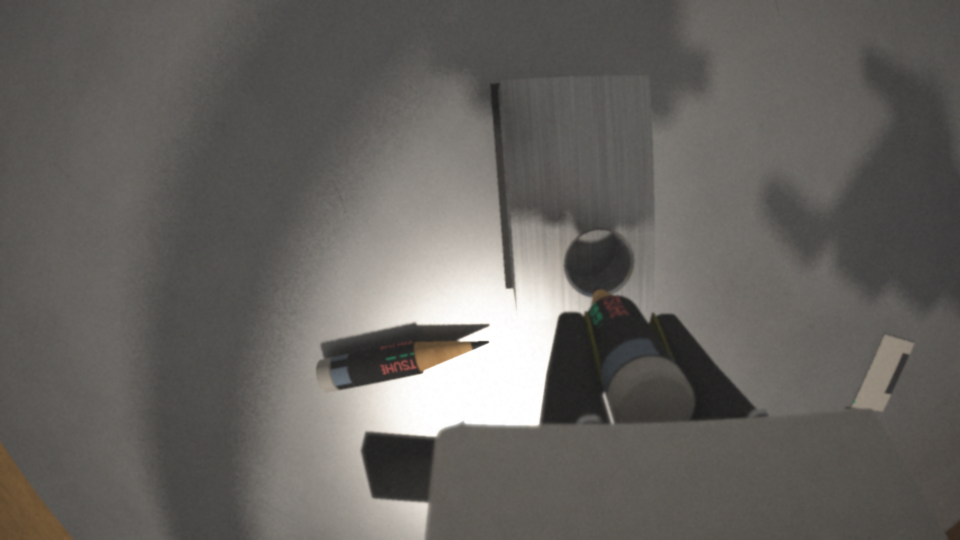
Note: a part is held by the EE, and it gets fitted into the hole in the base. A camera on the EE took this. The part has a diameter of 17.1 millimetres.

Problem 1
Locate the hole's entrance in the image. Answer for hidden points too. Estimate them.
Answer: (599, 263)
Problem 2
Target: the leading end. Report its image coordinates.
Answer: (596, 289)
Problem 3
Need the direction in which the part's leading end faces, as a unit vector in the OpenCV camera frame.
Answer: [0.07, -0.24, 0.97]
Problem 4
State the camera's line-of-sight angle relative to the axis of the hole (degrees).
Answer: 20
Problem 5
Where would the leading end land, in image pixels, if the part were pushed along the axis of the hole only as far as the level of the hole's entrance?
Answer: (595, 287)
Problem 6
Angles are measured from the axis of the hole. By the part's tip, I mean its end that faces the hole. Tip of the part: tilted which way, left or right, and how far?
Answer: 4° to the right
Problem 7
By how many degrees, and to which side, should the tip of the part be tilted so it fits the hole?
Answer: 4° to the left
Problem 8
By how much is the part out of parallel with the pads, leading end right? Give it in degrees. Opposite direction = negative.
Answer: 4
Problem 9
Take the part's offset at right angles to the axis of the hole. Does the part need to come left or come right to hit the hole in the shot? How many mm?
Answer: Right, 1 mm
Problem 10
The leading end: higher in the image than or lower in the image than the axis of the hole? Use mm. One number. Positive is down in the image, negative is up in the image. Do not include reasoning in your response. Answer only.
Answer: 9
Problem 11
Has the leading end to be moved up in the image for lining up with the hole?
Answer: Yes
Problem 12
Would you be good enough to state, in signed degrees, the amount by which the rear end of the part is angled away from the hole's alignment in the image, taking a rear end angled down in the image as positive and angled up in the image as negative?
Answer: -2°
